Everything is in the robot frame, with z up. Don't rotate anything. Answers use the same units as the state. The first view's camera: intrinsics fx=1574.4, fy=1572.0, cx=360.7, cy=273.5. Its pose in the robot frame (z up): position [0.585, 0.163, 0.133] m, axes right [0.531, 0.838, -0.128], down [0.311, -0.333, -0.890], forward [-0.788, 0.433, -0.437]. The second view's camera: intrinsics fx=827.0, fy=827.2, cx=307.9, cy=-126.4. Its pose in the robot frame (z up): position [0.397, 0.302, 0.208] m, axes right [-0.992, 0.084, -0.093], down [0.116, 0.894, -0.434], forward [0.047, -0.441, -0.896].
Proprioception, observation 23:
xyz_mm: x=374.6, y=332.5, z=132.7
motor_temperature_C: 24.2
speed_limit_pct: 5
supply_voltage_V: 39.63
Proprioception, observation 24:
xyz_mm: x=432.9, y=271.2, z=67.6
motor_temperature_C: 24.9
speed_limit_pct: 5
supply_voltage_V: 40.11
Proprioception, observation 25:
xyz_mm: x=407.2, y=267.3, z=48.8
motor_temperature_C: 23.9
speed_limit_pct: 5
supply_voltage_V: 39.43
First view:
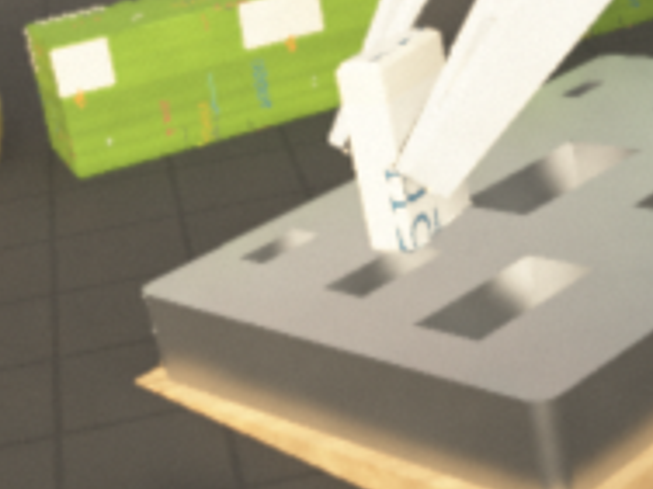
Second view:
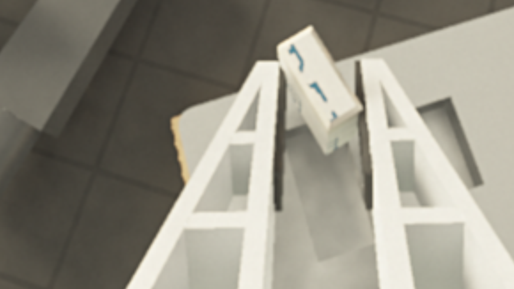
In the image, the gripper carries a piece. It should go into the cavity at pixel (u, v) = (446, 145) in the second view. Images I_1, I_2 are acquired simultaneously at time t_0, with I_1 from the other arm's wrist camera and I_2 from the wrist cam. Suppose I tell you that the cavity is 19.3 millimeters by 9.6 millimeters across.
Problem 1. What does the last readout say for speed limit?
5%
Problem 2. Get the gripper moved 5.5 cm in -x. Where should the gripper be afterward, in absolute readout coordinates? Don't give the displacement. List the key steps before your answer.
Now at x=407.2, y=267.3, z=48.8
Move by x=-55.0, y=0.0, z=0.0
x: 407.2 - 55.0 = 352.2
y: 267.3 + 0.0 = 267.3
z: 48.8 + 0.0 = 48.8
Answer: x=352.2, y=267.3, z=48.8
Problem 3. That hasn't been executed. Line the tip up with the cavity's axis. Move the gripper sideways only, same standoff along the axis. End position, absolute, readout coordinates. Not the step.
x=380.3, y=274.2, z=46.7
